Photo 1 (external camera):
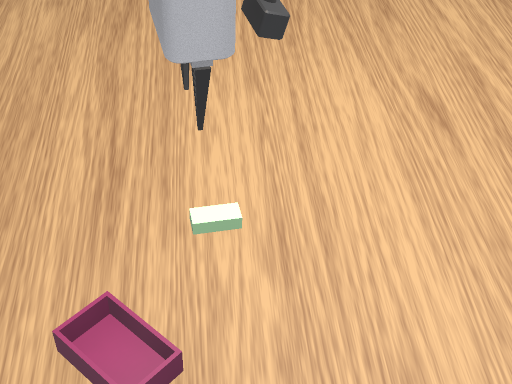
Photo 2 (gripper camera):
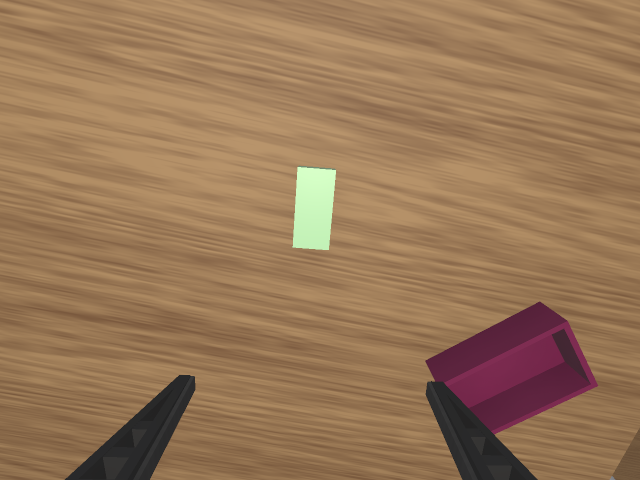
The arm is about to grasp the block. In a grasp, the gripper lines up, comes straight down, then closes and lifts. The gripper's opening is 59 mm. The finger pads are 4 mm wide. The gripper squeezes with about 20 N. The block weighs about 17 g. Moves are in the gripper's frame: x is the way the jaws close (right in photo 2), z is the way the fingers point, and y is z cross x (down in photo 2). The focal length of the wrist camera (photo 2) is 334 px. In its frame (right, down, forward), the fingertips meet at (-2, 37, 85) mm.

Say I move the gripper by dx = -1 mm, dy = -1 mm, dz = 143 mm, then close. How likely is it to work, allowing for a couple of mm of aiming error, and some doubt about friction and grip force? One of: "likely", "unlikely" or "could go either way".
likely

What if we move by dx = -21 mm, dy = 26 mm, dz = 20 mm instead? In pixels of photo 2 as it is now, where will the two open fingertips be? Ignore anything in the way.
(159, 406) and (337, 410)

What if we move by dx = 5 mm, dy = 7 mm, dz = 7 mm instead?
(223, 387) and (433, 392)

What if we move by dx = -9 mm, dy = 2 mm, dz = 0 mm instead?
(160, 387) and (390, 393)

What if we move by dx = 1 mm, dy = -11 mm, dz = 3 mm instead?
(200, 338) and (432, 344)
